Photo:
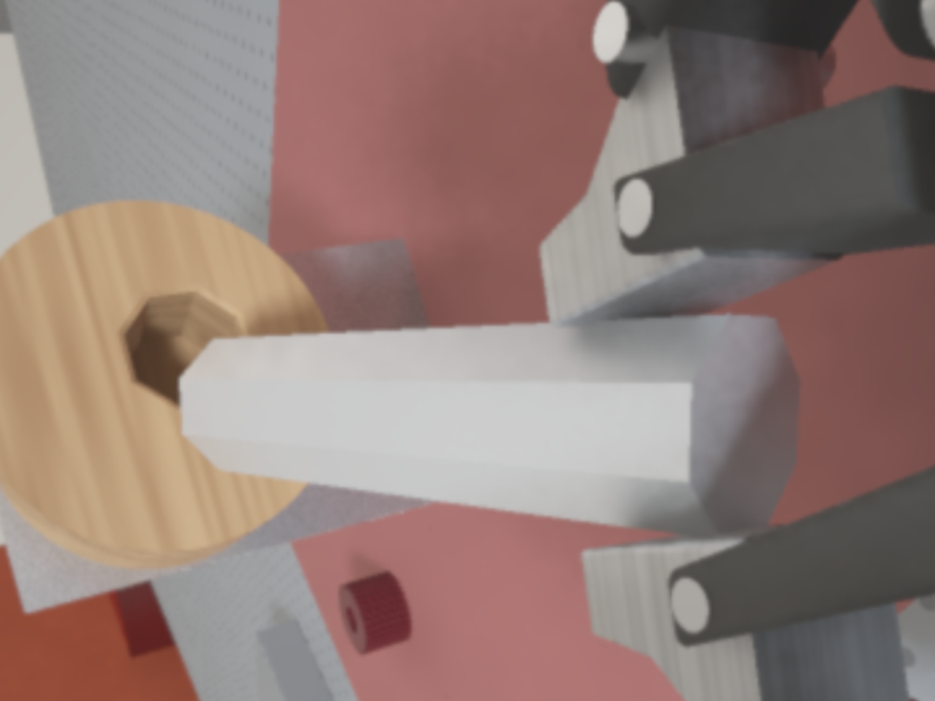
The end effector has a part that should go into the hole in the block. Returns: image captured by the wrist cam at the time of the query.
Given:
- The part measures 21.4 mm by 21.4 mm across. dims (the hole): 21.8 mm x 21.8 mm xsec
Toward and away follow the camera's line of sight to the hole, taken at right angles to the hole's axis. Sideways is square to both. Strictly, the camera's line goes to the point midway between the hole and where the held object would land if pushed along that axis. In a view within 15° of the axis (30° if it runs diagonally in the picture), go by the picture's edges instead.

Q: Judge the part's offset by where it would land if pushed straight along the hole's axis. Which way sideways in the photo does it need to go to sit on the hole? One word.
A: left
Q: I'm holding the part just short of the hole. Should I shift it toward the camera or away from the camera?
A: I should shift it away from the camera.
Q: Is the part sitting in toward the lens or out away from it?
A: in
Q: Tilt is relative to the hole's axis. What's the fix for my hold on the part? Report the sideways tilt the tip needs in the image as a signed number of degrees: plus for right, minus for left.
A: 26°
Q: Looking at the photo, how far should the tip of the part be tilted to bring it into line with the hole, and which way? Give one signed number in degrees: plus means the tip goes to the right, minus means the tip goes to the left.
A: 26°
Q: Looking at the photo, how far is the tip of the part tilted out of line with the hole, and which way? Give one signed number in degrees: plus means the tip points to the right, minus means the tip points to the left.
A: -26°
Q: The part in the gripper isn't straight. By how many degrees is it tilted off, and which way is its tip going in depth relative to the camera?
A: 3°, tip away from the camera
